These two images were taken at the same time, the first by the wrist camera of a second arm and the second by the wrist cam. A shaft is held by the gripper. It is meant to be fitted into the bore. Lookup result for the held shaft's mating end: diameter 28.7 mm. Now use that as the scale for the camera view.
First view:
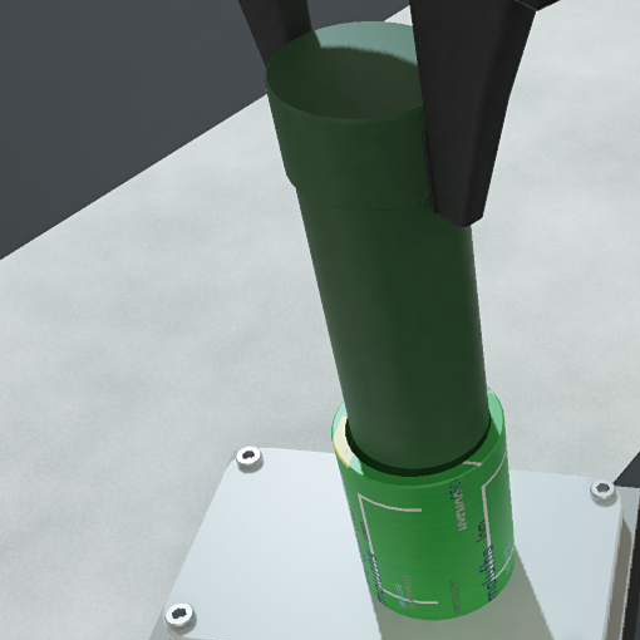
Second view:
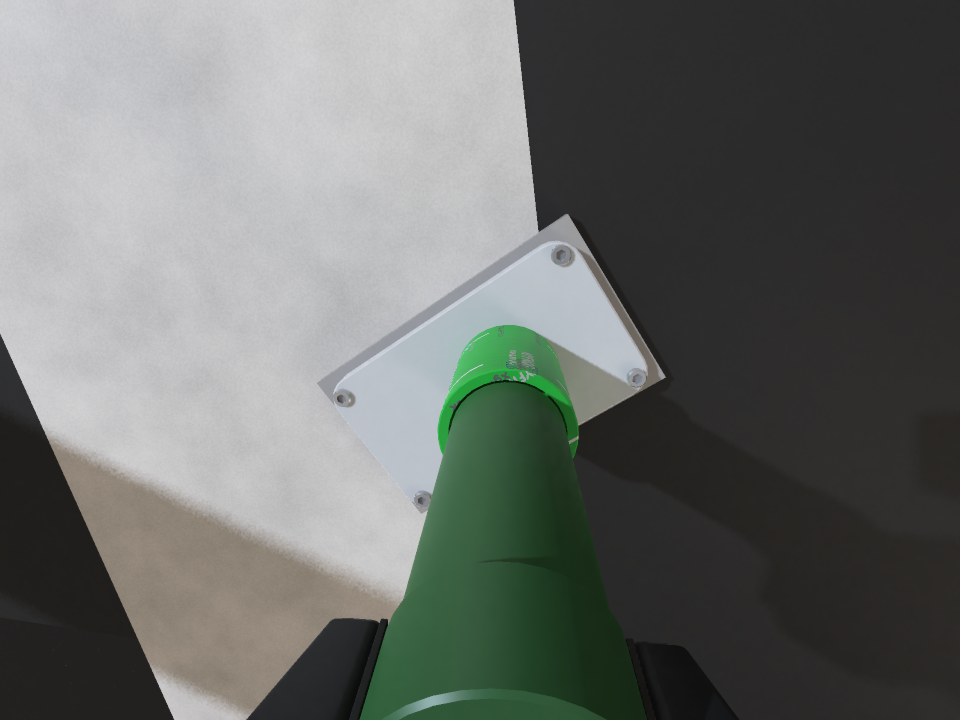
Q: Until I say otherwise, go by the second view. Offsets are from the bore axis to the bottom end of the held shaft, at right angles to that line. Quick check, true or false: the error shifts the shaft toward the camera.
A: True

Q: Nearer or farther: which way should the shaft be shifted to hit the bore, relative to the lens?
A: Farther

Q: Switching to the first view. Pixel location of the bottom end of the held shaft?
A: [420, 417]

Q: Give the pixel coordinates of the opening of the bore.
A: [418, 422]

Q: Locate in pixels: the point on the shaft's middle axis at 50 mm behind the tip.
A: [388, 218]

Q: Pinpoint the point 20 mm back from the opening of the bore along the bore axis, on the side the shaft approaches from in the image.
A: [406, 351]

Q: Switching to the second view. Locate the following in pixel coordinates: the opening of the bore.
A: [507, 436]

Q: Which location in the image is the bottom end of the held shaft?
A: [507, 435]

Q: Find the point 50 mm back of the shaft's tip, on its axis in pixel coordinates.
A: [505, 586]

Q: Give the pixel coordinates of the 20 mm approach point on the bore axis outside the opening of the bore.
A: [506, 478]

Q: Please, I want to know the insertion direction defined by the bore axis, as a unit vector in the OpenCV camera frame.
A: [0.06, -0.30, 0.95]

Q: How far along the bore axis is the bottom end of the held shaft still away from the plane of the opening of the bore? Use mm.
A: 1 mm

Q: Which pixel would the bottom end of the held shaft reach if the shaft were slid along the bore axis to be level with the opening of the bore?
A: [507, 433]

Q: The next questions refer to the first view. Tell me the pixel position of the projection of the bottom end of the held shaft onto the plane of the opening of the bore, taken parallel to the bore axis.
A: [420, 421]

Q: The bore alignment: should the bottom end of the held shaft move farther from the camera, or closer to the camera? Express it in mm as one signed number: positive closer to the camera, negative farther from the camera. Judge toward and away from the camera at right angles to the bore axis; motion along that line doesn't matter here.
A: 0

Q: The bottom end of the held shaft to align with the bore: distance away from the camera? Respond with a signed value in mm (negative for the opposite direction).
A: 0
